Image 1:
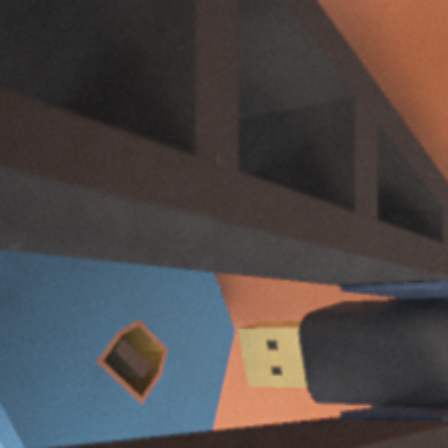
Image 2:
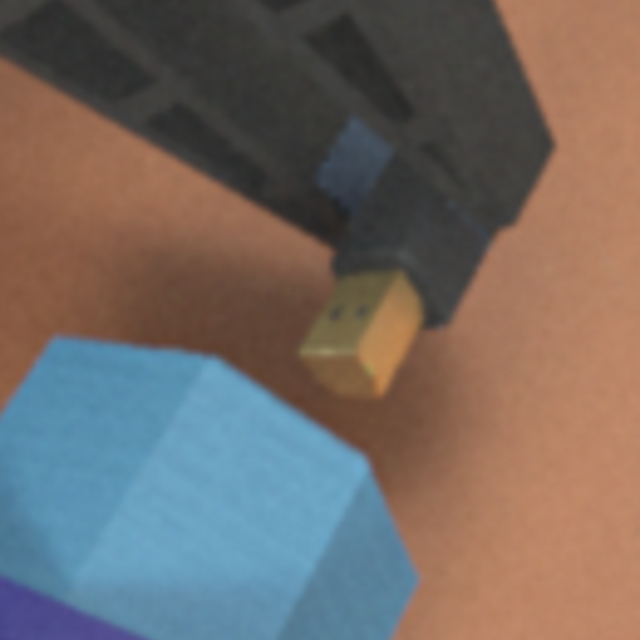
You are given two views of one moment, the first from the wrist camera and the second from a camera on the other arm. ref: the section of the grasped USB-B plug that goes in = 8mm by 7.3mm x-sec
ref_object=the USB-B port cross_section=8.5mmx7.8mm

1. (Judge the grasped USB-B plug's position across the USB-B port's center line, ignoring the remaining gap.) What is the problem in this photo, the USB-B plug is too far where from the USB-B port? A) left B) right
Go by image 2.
B
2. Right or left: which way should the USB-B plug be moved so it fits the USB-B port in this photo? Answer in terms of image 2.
left
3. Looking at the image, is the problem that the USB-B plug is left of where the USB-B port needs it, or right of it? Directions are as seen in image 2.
It's right of it.
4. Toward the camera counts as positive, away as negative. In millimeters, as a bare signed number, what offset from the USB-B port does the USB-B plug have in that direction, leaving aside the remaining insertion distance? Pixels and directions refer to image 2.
-3.0
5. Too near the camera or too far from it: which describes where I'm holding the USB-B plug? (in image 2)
Too far from it.
